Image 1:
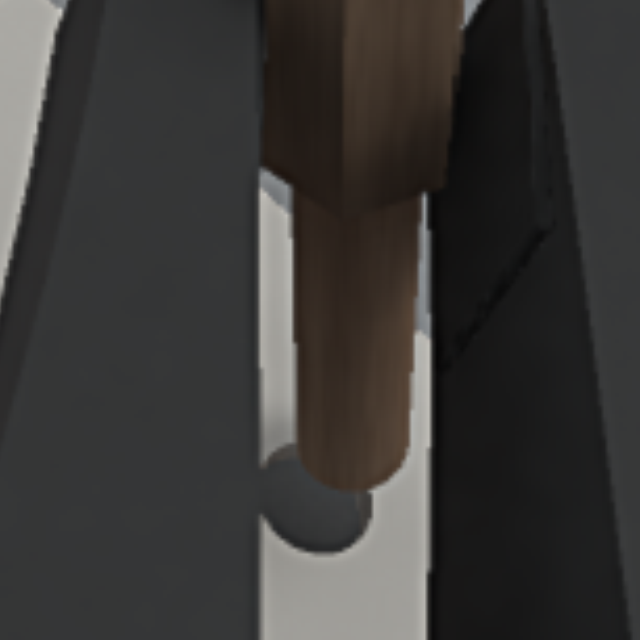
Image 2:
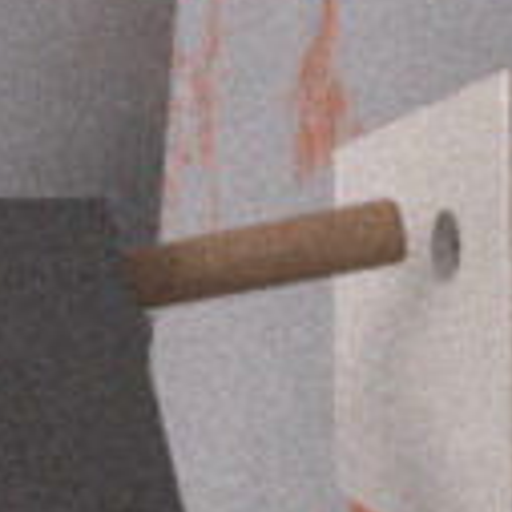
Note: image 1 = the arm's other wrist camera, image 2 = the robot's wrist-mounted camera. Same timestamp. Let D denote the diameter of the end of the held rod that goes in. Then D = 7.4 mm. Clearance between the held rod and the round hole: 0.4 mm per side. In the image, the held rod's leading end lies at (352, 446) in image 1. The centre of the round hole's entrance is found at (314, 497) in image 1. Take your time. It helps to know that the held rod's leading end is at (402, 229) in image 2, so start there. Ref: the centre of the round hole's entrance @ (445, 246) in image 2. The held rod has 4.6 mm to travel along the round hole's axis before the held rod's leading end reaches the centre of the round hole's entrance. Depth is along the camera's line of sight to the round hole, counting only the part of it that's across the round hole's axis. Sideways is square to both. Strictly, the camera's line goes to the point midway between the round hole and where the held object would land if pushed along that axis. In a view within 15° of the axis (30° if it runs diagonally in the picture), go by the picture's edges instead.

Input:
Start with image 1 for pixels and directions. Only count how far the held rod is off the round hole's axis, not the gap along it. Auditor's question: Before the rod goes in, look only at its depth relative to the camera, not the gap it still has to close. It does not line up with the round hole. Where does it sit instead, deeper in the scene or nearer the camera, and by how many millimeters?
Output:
Deeper in the scene, 1.9 mm
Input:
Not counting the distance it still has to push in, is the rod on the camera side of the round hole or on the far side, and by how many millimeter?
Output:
On the far side, 1.9 mm.
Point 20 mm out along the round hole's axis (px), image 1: (418, 349)
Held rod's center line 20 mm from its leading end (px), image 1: (355, 280)
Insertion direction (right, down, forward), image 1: [-0.32, 0.60, 0.73]
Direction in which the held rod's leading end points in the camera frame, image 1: [-0.01, 0.64, 0.76]
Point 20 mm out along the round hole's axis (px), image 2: (259, 246)
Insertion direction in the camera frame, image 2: [1.00, 0.00, 0.00]
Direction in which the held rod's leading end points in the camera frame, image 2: [0.95, -0.19, -0.25]
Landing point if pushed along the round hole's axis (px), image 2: (444, 229)
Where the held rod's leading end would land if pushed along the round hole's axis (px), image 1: (330, 477)
